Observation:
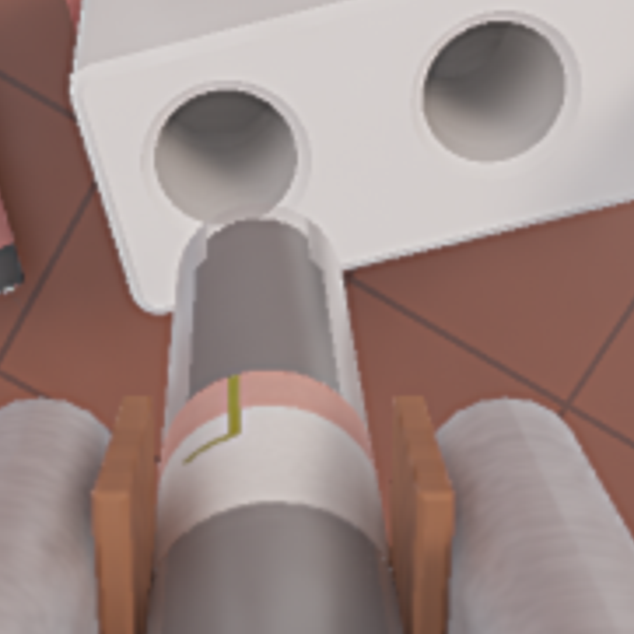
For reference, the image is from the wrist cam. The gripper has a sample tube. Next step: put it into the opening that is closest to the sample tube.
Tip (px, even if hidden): (258, 279)
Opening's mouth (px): (226, 164)
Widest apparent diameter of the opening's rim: 145 px
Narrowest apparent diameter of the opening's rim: 137 px
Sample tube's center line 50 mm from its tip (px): (268, 495)
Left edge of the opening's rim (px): (154, 173)
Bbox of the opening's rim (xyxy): [154, 94, 298, 230]
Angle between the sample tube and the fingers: 8.8°
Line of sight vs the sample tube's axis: 21.6°
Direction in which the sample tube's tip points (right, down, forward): [-0.02, -0.47, 0.88]
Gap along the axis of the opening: 42.7 mm
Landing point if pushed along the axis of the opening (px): (240, 148)
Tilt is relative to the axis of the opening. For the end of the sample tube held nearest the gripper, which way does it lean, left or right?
left
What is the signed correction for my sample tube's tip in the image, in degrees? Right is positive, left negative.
-2.1°
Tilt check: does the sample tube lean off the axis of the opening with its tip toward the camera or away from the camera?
Away
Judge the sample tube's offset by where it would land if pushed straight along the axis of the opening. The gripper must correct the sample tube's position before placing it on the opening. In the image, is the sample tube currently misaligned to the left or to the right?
To the right
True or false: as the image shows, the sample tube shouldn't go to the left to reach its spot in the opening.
False
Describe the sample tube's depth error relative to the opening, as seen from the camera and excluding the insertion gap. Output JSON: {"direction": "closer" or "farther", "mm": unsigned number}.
{"direction": "closer", "mm": 2.0}
